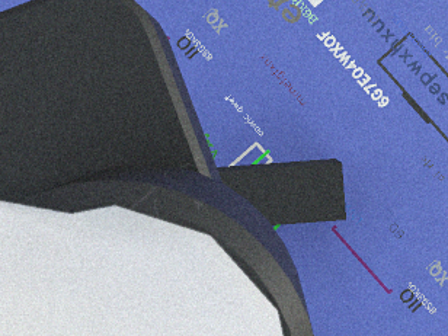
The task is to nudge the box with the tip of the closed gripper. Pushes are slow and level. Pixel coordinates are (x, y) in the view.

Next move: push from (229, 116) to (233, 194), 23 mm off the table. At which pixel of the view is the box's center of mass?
(273, 192)

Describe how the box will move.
It slides, and turns counterclockwise by about 35° (seen from above).
